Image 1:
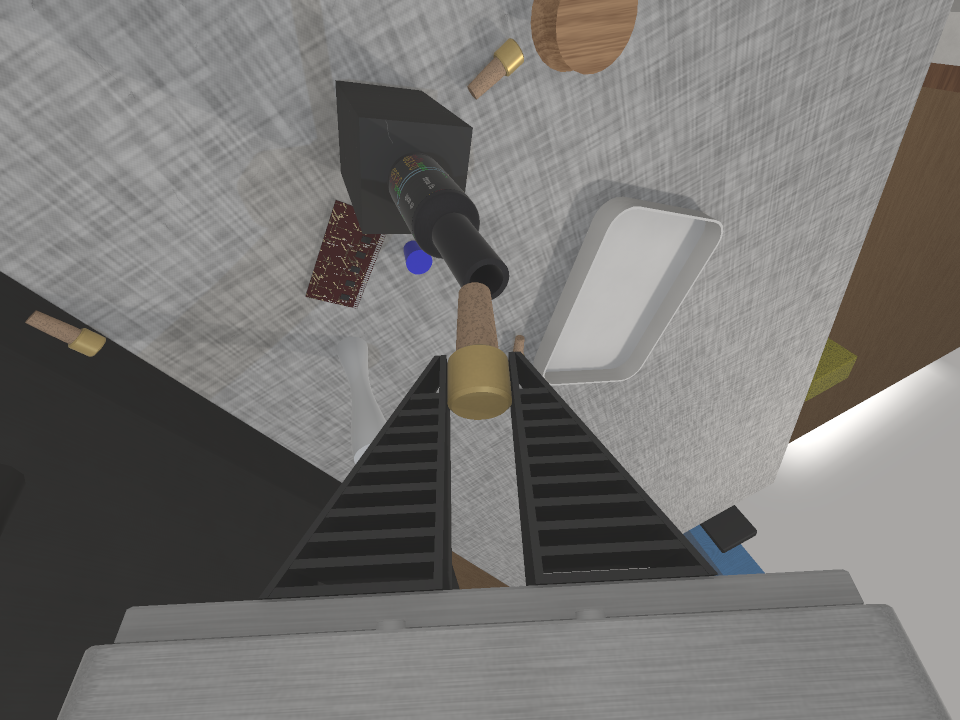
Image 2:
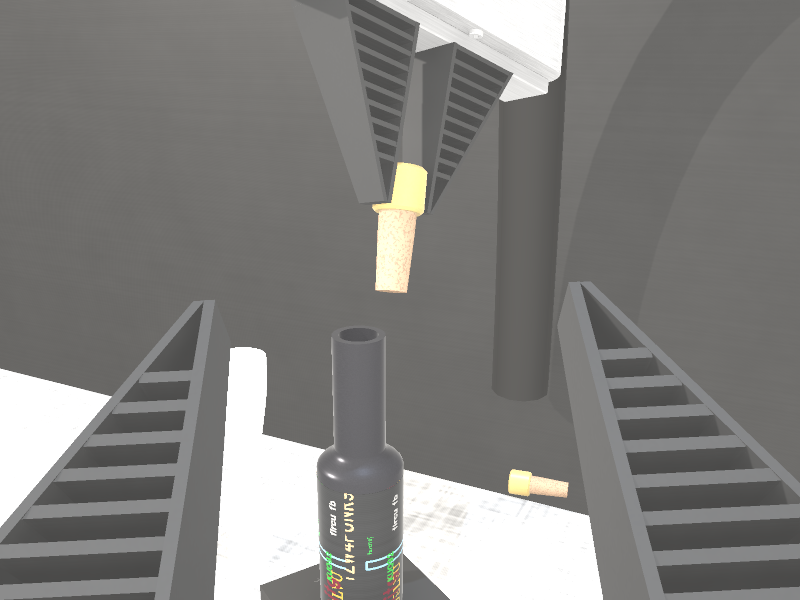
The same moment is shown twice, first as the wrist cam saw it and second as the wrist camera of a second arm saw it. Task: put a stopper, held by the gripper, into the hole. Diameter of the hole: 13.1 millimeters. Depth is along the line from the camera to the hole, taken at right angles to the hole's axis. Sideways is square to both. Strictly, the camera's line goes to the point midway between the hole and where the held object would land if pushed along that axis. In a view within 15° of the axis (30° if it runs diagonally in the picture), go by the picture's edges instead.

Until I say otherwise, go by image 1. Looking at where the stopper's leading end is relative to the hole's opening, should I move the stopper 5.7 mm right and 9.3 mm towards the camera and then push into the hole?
Not yet. That move goes the wrong way. Swing the stopper's rear end 21 deg right and 3 deg towards the camera, pivoting on its leading end. Move the stopper 5.7 mm right and 9.3 mm away from the camera. Then slide it straight in.
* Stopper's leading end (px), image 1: (474, 294)
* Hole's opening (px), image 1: (486, 281)
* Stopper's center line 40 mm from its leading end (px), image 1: (480, 404)
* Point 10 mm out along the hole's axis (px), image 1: (496, 295)
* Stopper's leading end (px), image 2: (391, 291)
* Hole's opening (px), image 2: (358, 334)
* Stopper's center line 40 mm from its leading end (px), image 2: (401, 169)
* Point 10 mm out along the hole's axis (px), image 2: (358, 305)
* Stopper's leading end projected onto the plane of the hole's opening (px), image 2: (391, 332)
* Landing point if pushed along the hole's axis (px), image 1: (460, 272)
